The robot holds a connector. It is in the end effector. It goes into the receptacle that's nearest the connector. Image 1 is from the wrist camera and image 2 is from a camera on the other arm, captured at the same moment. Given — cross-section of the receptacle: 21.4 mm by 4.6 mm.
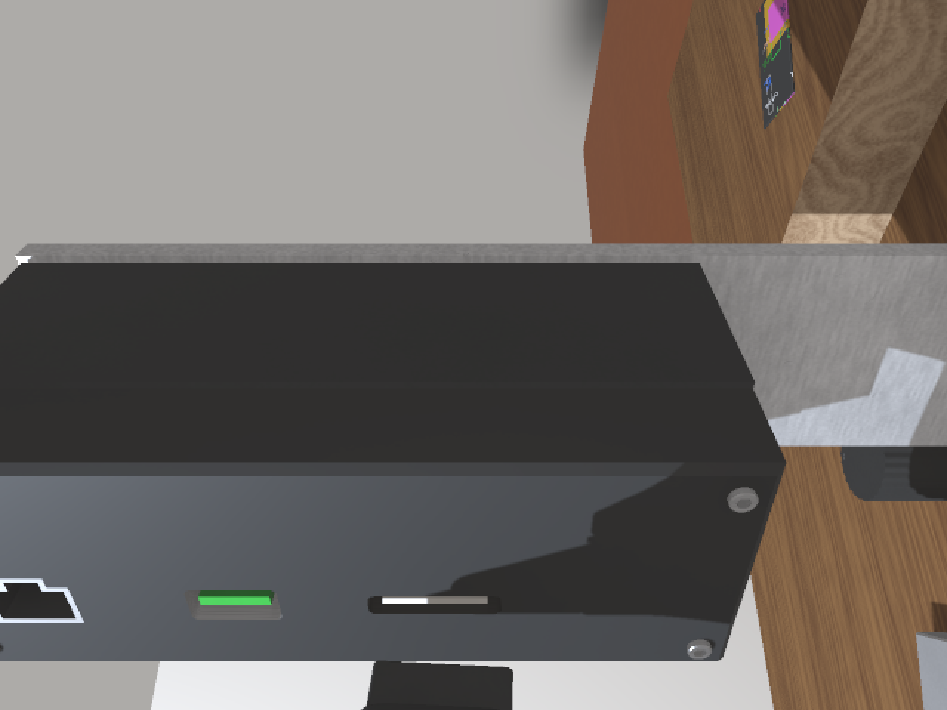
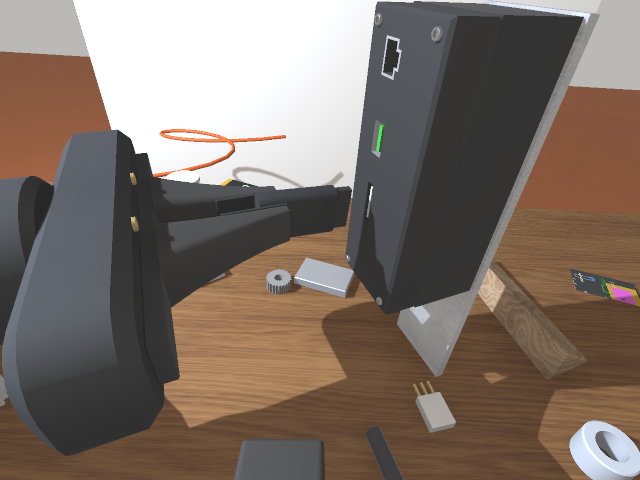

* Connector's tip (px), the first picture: [443, 670]
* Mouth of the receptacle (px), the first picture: [434, 605]
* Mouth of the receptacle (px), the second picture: [367, 202]
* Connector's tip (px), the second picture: [347, 206]
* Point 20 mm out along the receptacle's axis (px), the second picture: [330, 209]
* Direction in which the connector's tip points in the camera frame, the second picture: [0.92, -0.14, 0.36]
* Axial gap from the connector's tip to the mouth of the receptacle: 10.1 mm
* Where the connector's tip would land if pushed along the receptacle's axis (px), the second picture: [365, 203]
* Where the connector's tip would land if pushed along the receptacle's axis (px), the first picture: [445, 613]
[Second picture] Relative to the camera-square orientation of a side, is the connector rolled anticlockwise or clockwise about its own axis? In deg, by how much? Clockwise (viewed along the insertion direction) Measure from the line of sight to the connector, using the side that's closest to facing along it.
Clockwise, 33 deg
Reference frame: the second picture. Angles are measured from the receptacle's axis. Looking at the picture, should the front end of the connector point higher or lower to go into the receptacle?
higher
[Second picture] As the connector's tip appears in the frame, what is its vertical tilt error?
Tip tilted down
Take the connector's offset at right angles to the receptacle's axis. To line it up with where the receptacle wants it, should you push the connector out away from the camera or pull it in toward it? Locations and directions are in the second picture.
Pull in
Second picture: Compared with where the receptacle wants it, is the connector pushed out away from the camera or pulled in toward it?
Pushed out
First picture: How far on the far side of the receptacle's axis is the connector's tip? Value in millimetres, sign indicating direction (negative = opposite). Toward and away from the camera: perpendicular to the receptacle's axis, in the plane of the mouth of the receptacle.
2.0
